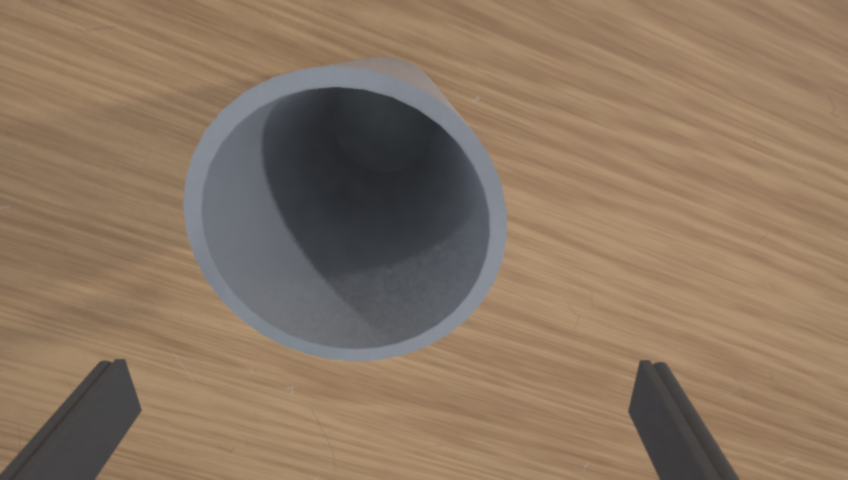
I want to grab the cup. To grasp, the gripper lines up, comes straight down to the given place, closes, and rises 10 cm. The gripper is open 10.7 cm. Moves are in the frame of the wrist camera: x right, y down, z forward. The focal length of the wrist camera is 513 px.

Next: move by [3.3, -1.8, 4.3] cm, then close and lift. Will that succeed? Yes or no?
No

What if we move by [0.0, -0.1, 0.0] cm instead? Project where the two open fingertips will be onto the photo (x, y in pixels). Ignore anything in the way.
[135, 379] and [632, 381]

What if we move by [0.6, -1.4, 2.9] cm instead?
[216, 303] and [611, 303]

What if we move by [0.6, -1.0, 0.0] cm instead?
[165, 336] and [663, 337]

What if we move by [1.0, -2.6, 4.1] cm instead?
[246, 257] and [608, 258]

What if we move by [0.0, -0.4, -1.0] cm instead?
[105, 380] and [654, 382]

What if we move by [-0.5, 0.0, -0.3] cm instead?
[103, 388] and [614, 389]
